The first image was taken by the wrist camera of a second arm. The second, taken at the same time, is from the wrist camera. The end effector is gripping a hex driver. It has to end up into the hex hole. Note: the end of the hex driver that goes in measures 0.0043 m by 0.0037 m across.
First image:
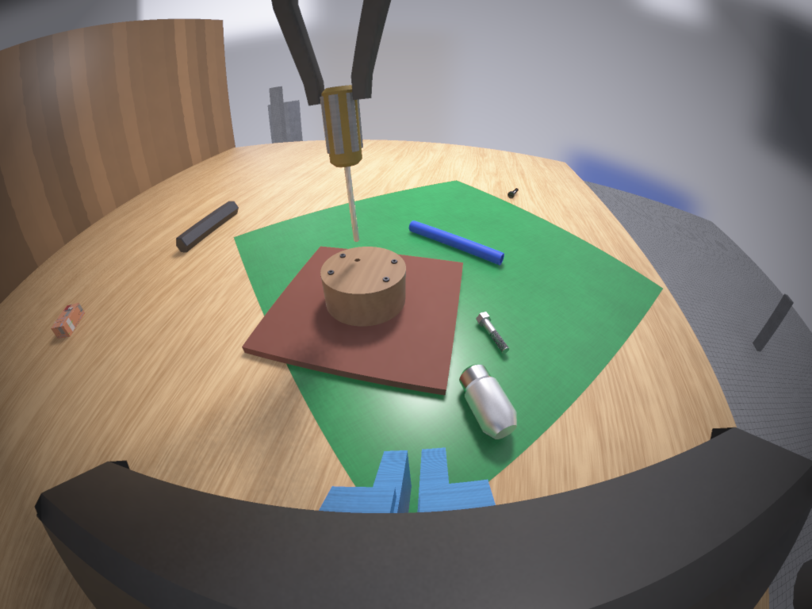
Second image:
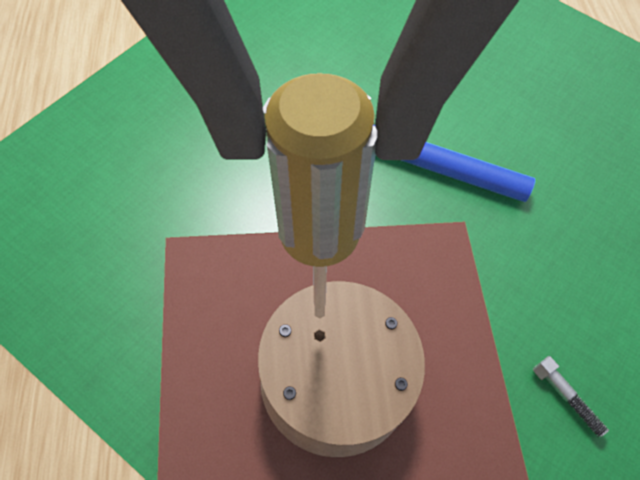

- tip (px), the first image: (356, 240)
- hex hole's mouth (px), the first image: (357, 260)
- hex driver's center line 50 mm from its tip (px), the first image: (348, 176)
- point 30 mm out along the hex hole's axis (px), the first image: (354, 224)
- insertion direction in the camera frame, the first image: [-0.02, 0.77, 0.64]
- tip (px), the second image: (319, 313)
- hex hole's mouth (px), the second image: (319, 335)
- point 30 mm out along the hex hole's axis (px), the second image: (325, 306)
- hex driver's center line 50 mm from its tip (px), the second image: (319, 249)
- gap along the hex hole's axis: 14.7 mm
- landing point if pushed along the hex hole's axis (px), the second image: (317, 327)
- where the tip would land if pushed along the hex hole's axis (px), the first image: (358, 257)

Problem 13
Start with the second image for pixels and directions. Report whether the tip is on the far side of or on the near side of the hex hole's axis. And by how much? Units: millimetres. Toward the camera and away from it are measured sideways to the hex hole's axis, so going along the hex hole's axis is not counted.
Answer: far side, 3.1 mm

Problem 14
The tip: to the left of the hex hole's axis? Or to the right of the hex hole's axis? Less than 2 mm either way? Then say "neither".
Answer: neither

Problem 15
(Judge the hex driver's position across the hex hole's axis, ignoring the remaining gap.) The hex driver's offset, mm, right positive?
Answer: -1.4 mm

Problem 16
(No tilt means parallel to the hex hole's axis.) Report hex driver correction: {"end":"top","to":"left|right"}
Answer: {"end":"top","to":"right"}

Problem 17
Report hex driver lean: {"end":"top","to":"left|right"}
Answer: {"end":"top","to":"left"}

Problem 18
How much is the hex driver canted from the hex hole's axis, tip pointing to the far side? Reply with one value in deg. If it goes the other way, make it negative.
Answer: +1

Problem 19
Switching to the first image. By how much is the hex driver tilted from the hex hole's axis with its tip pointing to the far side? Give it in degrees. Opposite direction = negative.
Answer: -1

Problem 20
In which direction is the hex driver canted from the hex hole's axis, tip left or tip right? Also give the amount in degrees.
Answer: right, 3 deg
